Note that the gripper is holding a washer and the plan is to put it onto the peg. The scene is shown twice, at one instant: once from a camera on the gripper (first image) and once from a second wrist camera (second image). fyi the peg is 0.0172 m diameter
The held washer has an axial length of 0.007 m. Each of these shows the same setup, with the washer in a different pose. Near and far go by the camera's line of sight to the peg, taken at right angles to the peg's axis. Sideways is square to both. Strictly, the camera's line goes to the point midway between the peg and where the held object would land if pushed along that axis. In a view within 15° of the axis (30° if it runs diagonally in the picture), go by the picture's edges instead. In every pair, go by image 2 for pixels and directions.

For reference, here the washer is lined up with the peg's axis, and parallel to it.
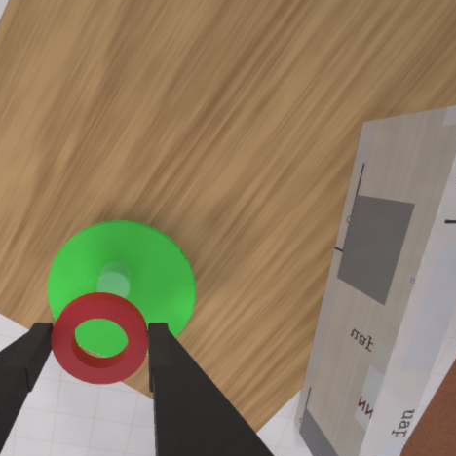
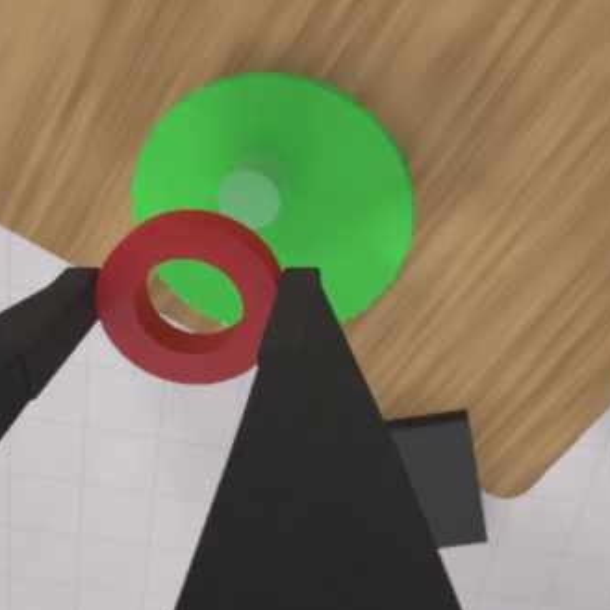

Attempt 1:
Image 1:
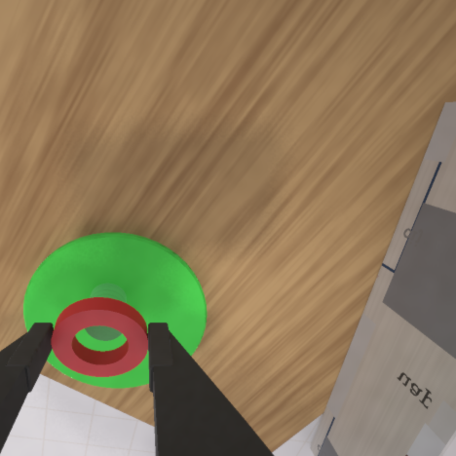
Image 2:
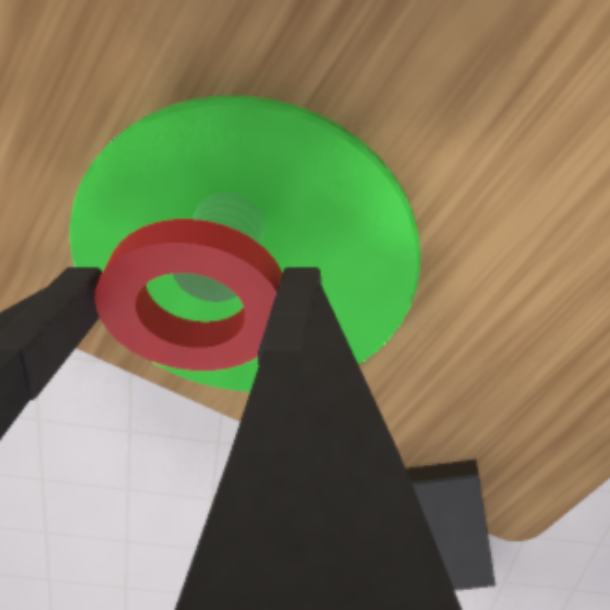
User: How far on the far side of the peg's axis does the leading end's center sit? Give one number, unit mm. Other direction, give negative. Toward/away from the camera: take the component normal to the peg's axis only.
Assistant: -2.4

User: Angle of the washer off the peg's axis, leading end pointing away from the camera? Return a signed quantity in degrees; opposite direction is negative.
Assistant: -7

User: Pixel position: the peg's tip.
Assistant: (211, 270)

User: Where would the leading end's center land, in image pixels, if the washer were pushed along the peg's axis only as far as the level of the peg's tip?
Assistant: (209, 260)

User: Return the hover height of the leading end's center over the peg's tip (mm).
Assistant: 9.3

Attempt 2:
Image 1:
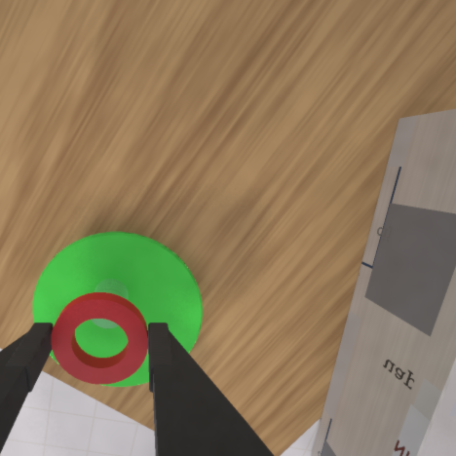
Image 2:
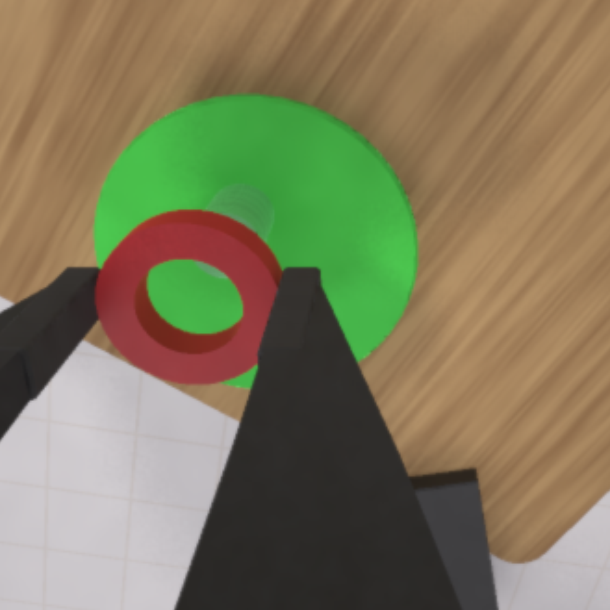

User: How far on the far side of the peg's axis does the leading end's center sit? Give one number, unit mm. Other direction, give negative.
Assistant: -1.2

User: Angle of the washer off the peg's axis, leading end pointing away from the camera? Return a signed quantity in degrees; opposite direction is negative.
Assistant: 0

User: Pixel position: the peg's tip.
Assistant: (224, 246)

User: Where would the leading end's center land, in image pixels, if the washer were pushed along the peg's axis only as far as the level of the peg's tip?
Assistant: (225, 241)

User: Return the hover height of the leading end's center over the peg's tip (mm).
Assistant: 22.6

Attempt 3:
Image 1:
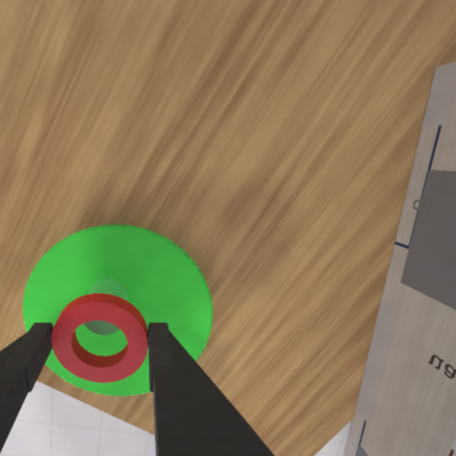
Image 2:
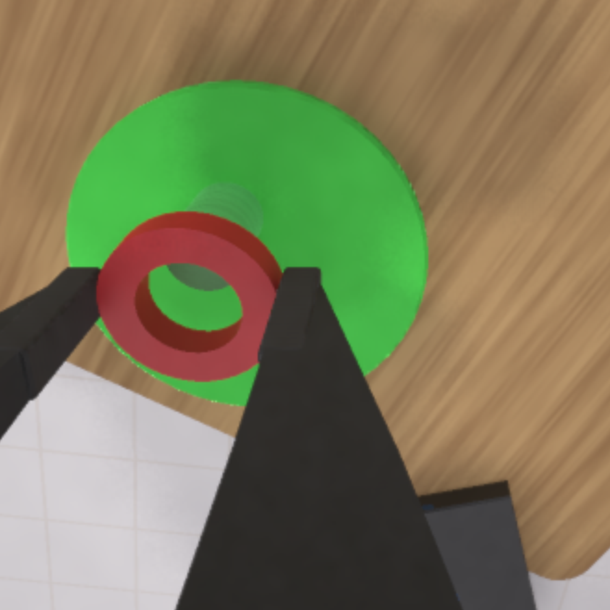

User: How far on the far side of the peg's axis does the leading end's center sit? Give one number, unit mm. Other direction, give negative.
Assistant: 3.8

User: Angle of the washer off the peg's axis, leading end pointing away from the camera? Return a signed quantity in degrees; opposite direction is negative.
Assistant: -4

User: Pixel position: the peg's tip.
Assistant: (204, 254)

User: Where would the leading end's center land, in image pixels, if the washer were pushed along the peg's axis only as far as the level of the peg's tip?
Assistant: (207, 274)

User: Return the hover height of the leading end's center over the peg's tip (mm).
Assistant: 5.8
